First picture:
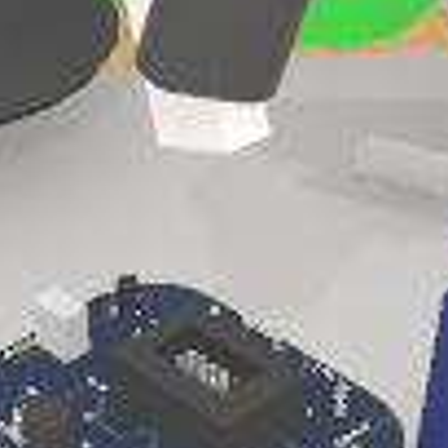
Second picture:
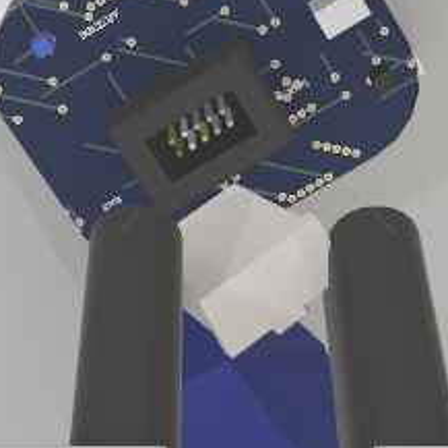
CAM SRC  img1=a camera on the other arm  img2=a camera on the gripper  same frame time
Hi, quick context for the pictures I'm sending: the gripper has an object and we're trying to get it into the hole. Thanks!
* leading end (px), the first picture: (214, 141)
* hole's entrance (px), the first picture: (206, 359)
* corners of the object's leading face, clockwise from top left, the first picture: (159, 147), (201, 128), (271, 135), (228, 155)
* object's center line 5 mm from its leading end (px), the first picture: (205, 100)
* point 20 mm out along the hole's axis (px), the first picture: (203, 228)
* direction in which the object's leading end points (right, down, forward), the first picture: [0.25, 0.91, 0.32]
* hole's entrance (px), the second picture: (201, 136)
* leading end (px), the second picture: (200, 238)
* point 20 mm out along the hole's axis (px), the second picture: (206, 187)
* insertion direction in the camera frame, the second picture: [-0.04, -0.25, 0.97]
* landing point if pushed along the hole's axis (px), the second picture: (192, 146)
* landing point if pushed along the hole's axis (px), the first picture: (219, 363)

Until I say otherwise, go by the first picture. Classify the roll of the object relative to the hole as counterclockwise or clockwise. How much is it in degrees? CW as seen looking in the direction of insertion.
clockwise, 3 degrees

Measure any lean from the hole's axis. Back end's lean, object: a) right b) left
b

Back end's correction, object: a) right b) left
a

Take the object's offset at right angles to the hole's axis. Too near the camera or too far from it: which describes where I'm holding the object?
Too near the camera.

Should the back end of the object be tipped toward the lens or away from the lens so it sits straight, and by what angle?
Toward the lens, 17°

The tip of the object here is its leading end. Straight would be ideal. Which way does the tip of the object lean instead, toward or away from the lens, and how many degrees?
Toward the lens, 17°

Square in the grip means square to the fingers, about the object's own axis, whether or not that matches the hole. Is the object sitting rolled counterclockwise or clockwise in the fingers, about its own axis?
counterclockwise

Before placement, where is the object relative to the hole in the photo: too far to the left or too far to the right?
It's too far to the right.

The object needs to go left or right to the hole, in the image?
Left

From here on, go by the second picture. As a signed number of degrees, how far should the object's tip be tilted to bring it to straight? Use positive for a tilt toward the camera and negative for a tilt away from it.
+6°

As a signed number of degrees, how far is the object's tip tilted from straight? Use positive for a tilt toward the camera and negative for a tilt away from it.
-6°
